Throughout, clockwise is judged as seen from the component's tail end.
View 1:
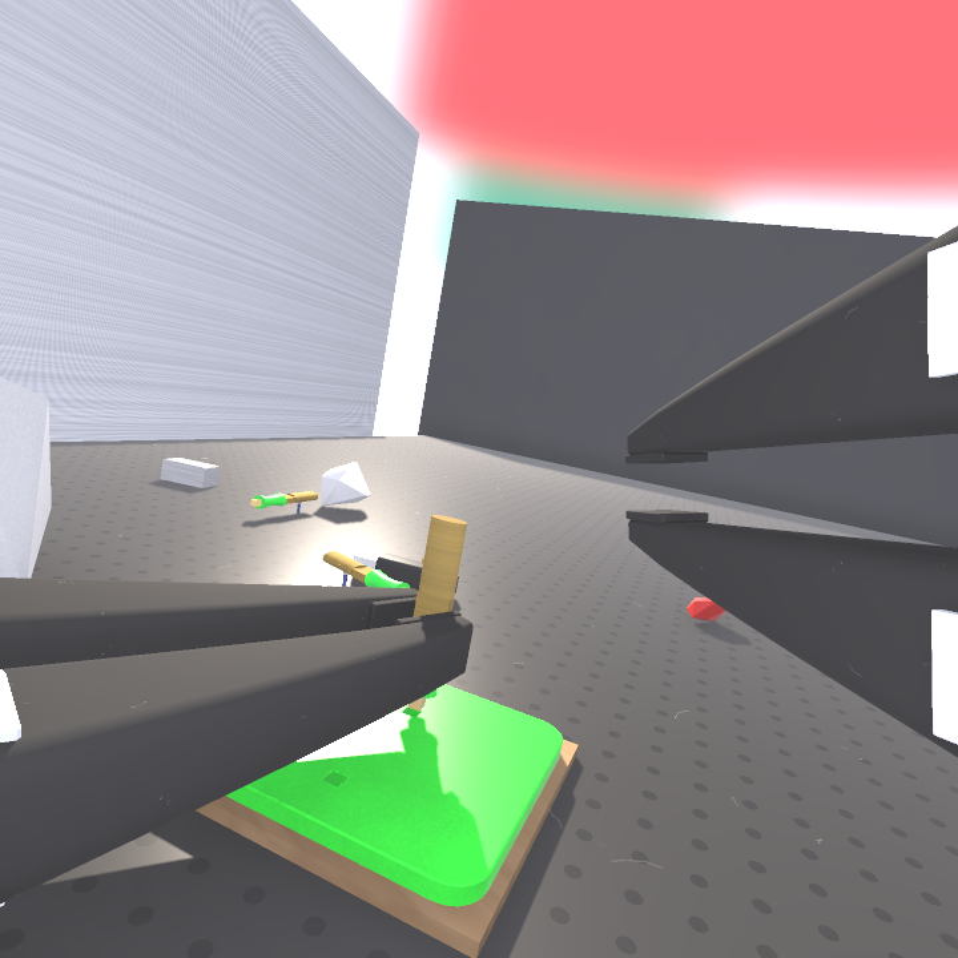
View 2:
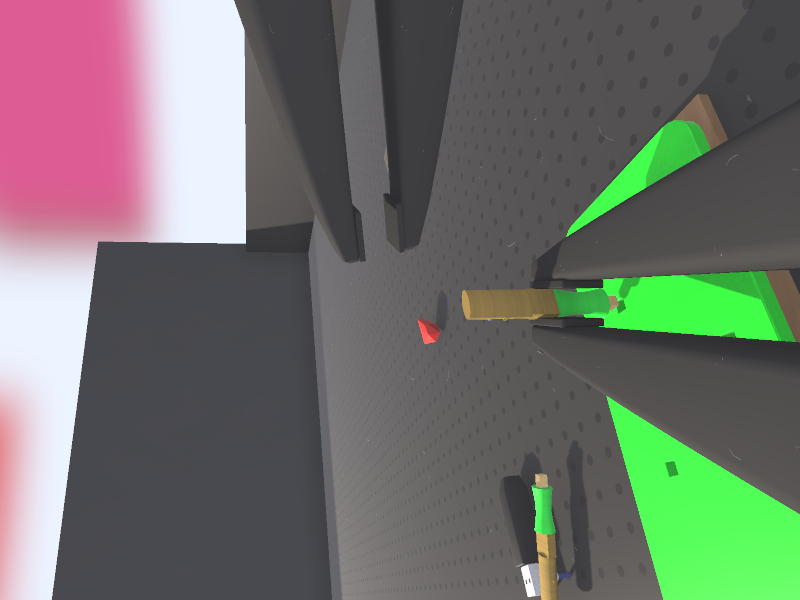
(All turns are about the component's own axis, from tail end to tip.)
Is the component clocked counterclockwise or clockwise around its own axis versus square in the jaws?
counterclockwise
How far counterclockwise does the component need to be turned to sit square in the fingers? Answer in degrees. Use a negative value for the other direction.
-29
